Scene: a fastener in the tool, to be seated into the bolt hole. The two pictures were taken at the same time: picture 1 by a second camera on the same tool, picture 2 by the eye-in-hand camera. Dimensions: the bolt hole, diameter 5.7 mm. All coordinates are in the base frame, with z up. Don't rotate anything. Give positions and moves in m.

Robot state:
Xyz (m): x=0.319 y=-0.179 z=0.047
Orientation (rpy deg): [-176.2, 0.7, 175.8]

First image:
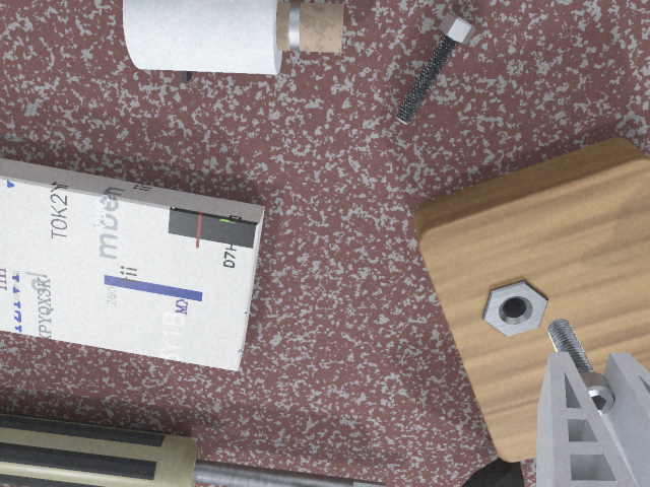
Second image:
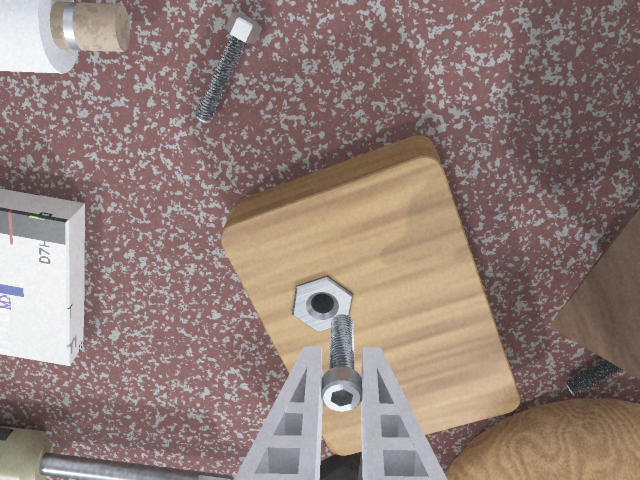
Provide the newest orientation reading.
[-176.2, 0.7, 175.8]

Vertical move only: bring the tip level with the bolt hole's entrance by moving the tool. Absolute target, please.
x=0.319 y=-0.179 z=0.032
